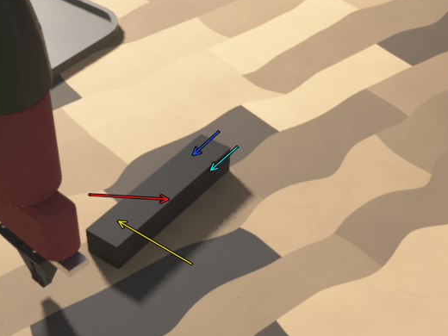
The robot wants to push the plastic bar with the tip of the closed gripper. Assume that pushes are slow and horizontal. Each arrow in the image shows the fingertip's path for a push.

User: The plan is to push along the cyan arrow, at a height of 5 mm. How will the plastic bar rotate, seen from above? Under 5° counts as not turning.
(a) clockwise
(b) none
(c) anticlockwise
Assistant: b
